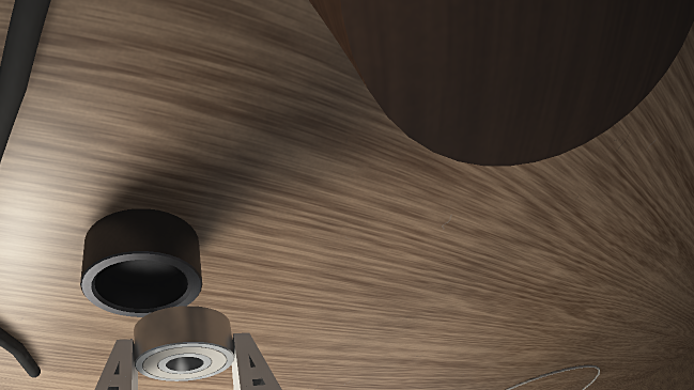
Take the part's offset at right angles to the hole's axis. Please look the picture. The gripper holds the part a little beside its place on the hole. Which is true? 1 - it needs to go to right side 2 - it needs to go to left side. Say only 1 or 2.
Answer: 2

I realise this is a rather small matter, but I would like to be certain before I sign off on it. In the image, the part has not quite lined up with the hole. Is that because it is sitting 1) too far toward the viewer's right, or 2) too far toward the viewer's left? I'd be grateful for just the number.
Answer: 1

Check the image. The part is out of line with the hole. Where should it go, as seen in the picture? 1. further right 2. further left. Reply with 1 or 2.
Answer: 2

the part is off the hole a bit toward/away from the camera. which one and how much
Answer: away, 1.3 mm

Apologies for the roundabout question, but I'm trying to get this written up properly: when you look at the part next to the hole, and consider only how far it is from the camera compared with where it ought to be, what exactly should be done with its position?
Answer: Move it closer to the camera
